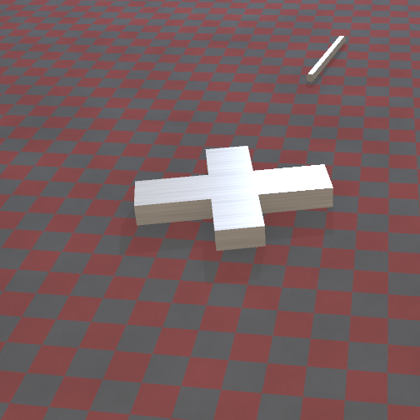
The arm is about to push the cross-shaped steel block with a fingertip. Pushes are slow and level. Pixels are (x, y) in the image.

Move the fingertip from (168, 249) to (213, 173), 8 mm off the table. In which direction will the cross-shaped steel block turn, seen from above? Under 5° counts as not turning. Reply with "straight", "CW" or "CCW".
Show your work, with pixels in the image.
In the image, it goes mostly up.
The center of mass is at (233, 194).
The push's line passes left of the center of mass.
Pushing up, left of the center of mass, turns it clockwise.
Answer: CW
